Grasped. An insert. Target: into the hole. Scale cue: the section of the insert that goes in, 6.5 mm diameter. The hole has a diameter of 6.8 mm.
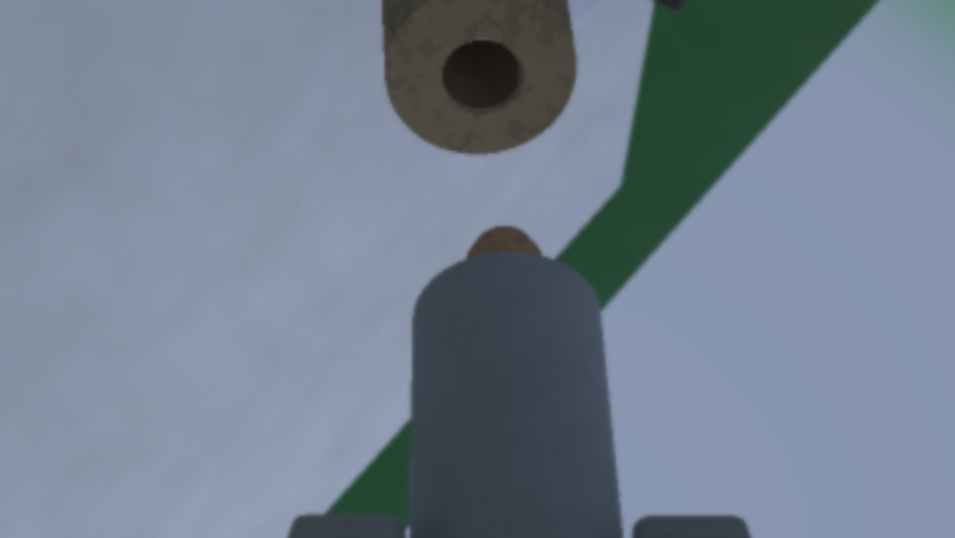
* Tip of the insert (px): (503, 248)
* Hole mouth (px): (481, 78)
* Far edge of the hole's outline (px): (484, 110)
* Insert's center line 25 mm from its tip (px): (514, 497)
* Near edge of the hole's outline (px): (477, 43)
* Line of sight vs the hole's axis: 40.3 degrees
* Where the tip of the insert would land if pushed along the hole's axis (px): (491, 123)
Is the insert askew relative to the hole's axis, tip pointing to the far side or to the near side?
Far side
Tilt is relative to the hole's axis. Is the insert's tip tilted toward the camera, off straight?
No.
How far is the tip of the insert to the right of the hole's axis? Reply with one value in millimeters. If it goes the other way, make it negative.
1
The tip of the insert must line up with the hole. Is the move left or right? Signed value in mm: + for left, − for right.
1
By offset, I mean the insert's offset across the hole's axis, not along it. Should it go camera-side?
Yes.
